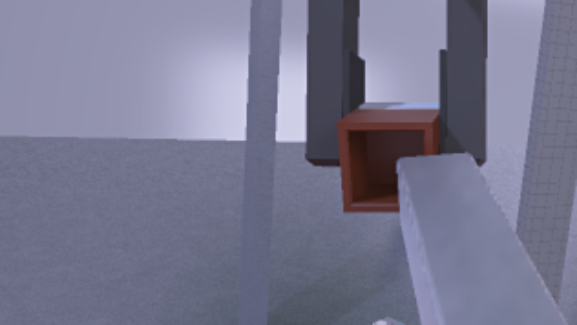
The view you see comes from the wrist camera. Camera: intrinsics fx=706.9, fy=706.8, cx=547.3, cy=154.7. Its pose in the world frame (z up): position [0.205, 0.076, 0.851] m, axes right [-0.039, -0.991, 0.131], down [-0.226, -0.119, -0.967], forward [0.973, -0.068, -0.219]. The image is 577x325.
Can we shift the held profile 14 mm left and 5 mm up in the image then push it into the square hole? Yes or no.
No. Tilt the held profile's back end 15.5° left and 3.8° up in the image, pivoting on its tip. Then make that move, and push it straight in.

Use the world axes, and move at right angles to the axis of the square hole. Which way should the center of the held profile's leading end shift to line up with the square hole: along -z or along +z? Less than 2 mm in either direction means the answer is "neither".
+z

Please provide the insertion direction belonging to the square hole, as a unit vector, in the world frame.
[1.00, -0.03, 0.03]

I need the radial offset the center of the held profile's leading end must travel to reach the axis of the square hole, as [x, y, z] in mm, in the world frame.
[0.4, 14.8, 2.6]

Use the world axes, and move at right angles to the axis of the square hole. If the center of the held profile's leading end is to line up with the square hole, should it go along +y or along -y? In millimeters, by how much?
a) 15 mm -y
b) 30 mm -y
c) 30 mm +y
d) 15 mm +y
d

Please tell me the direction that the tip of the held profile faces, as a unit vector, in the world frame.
[0.97, 0.24, 0.06]
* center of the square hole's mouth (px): (387, 168)
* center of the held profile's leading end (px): (436, 190)
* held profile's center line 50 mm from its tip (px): (467, 274)
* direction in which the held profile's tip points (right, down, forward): [-0.27, -0.30, 0.91]
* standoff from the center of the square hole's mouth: 6 mm
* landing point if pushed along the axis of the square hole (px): (439, 184)
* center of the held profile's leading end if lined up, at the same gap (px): (382, 174)
